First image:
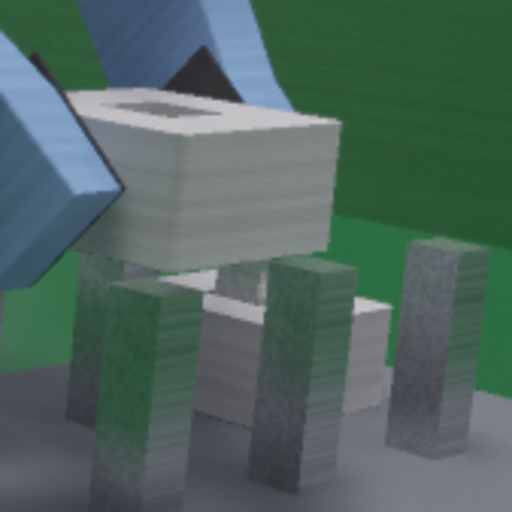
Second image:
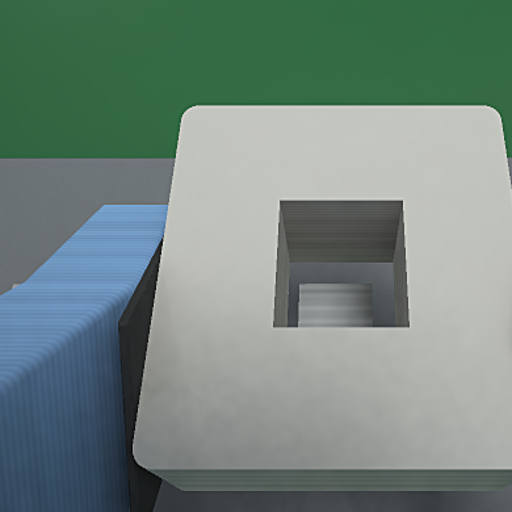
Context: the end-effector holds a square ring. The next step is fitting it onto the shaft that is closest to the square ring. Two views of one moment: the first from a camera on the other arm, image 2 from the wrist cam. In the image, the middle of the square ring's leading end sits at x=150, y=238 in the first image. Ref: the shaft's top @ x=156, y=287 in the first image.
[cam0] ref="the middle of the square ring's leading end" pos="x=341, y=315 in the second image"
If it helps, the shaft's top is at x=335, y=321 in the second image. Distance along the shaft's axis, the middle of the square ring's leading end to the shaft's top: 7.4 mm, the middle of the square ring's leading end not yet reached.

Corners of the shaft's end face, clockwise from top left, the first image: x=108, y=283, x=151, y=277, x=204, y=290, x=161, y=297
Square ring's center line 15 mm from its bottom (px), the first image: x=159, y=139
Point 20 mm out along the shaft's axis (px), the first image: x=169, y=156
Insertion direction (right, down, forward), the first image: [-0.06, 0.98, 0.17]
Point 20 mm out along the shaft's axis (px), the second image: x=333, y=270
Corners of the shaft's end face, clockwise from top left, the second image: x=299, y=283, x=371, y=283, x=373, y=360, x=297, y=360
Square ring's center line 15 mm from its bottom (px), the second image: x=341, y=275
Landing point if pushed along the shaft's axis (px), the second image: x=341, y=331
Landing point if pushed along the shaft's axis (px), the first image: x=146, y=285

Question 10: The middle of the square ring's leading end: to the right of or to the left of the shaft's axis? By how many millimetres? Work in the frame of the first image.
Left, 1.6 mm

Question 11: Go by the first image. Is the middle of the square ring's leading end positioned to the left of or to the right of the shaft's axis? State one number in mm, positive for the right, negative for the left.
-1.6

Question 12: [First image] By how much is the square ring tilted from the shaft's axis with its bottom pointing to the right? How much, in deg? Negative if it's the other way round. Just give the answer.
0

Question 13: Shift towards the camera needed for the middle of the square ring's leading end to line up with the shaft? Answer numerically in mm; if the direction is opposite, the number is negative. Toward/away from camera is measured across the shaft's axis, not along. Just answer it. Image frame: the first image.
0.2

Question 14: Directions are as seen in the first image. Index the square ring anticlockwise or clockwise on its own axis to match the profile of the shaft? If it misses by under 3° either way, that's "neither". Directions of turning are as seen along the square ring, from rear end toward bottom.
neither
